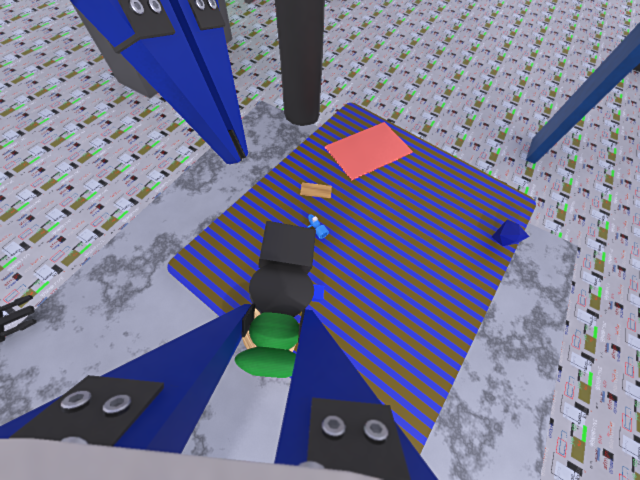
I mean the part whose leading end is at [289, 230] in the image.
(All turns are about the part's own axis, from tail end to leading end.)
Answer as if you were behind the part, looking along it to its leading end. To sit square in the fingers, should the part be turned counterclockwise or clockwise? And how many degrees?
12° counterclockwise
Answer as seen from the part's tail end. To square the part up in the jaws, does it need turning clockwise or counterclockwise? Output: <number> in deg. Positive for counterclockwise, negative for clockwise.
12
